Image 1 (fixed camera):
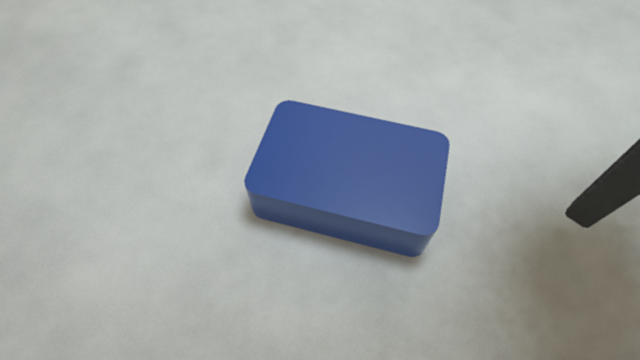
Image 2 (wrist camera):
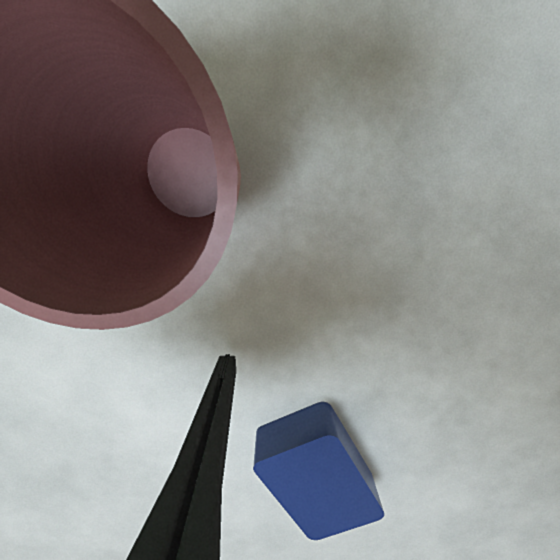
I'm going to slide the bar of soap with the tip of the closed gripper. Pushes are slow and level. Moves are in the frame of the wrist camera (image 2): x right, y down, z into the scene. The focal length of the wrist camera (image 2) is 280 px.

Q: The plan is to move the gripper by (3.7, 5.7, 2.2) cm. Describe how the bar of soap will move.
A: It slides along with almost no turn.

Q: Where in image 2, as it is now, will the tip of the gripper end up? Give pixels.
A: (297, 447)

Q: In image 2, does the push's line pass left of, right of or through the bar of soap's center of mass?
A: Through it
